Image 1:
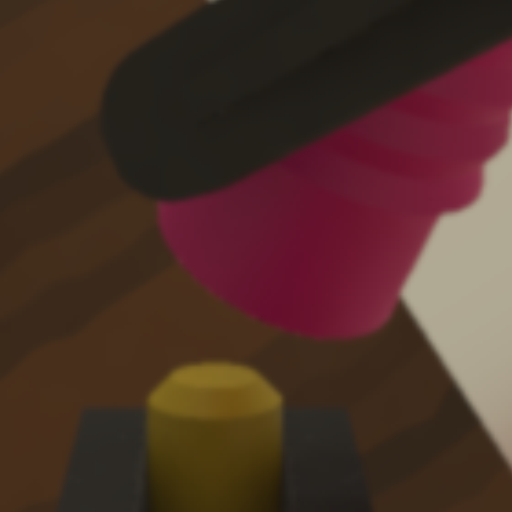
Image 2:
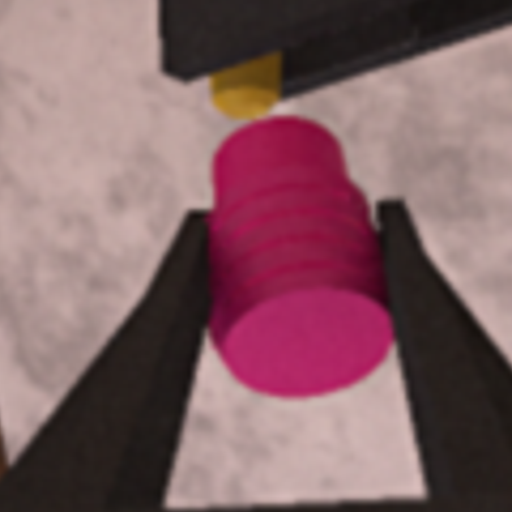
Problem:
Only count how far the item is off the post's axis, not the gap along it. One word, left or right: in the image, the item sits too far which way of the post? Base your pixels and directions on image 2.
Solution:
right
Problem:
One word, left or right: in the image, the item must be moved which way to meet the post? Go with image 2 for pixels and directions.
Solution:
left
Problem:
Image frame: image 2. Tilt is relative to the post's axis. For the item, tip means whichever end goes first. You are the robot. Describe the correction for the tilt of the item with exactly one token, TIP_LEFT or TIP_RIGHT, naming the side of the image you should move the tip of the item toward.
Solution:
TIP_RIGHT
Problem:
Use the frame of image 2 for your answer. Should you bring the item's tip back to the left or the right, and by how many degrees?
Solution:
The right, 5°
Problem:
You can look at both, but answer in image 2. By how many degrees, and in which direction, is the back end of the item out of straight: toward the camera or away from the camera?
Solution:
31°, toward the camera
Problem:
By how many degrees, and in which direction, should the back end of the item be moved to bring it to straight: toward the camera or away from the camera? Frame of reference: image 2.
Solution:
31°, away from the camera
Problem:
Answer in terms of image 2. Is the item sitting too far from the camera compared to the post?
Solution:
No
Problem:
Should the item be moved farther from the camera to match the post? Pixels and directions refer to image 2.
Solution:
Yes
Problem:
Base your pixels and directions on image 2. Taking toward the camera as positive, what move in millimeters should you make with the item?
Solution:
-9.5 mm
